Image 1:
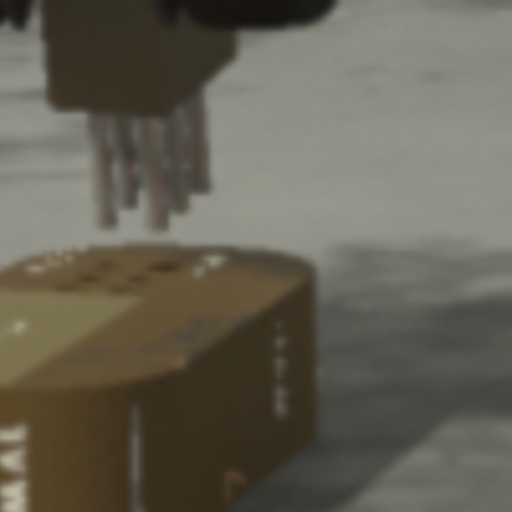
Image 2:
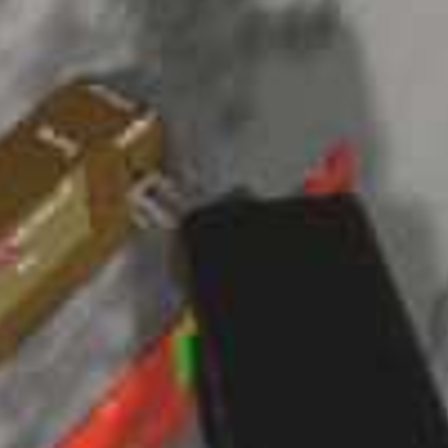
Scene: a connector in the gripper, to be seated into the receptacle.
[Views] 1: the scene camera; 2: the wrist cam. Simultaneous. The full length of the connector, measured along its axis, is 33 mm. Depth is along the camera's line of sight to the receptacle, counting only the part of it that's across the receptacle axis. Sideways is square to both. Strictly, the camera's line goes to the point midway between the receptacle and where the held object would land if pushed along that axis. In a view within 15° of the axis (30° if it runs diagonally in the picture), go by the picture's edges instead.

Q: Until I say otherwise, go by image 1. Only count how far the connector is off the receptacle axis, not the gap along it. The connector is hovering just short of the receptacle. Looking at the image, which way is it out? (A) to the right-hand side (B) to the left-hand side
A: A

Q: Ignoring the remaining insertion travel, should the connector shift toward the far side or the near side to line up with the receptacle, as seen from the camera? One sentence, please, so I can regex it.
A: It should shift toward the near side.

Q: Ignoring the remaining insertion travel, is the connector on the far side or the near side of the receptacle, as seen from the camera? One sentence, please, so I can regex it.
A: It is on the far side.

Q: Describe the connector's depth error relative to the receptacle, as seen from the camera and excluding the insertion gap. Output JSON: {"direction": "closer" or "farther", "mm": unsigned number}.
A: {"direction": "farther", "mm": 3.1}

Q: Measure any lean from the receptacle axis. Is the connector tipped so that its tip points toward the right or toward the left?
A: Its tip points toward the right.

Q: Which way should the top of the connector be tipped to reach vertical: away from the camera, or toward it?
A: away
